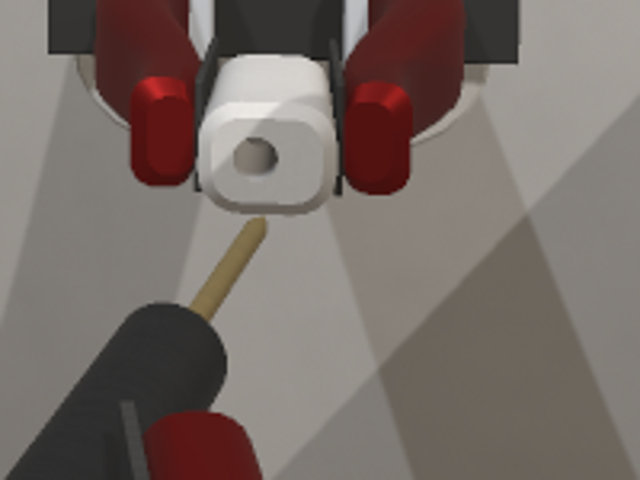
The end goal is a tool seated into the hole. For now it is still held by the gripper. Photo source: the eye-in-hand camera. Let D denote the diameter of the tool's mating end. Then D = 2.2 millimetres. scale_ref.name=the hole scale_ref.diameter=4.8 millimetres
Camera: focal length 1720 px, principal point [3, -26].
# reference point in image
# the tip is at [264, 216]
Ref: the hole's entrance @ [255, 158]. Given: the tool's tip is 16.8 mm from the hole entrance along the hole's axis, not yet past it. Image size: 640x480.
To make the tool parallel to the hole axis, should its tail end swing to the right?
Yes

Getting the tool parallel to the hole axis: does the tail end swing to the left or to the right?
Right

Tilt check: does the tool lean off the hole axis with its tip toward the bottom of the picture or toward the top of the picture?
Up

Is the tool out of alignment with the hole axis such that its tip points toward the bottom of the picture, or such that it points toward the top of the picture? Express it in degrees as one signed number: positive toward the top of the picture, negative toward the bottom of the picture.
9

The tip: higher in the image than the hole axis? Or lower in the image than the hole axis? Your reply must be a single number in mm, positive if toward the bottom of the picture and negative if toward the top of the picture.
2.5

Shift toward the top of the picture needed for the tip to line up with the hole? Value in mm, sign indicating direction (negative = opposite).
2.5

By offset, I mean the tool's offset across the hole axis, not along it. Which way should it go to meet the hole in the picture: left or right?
Left

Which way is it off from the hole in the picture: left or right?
Right
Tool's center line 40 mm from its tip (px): [140, 402]
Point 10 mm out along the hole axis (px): [253, 177]
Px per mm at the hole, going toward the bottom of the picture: 9.2
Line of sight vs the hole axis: 11 degrees
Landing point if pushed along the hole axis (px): [267, 182]
